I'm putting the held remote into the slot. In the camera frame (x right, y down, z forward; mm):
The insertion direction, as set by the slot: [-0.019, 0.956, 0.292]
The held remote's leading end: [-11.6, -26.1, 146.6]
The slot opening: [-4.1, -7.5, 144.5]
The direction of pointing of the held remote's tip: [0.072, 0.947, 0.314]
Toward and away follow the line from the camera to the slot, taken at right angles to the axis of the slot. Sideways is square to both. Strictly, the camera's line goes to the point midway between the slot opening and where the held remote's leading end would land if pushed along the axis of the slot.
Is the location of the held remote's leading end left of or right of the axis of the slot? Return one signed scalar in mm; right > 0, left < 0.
-7.4
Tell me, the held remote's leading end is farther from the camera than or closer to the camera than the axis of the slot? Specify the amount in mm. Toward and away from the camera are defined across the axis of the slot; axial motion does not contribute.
7.8 mm farther
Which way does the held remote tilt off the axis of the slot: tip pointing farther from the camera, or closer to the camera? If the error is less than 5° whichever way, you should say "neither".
neither
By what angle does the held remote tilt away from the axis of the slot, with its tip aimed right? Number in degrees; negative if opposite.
5
